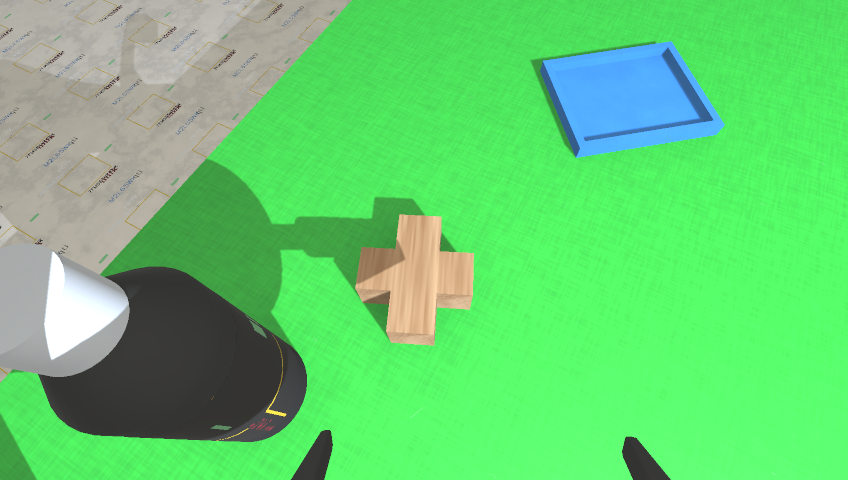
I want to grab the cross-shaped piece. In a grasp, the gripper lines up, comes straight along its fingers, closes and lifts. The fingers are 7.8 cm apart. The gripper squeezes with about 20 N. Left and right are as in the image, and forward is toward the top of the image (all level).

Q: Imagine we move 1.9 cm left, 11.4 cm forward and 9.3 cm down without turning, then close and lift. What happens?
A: It's held firmly, and lifts cleanly.
